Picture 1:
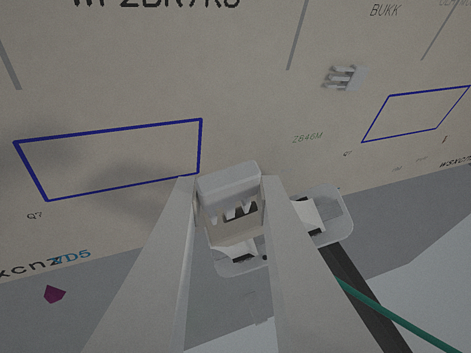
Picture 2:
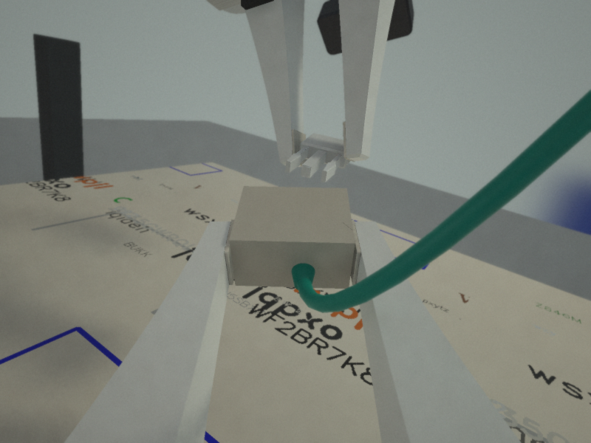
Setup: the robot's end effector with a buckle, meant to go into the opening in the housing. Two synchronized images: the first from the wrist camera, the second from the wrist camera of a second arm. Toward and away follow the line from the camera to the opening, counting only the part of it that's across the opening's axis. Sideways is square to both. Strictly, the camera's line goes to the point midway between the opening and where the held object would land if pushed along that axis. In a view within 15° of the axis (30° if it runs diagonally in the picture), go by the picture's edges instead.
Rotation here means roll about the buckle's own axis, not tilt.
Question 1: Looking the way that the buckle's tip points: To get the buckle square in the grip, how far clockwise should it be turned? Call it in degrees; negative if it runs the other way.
+20

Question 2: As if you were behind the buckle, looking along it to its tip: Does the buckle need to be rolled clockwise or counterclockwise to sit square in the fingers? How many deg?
clockwise, 20°

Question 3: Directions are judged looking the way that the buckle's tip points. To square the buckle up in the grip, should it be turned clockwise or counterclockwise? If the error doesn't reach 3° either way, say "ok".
clockwise
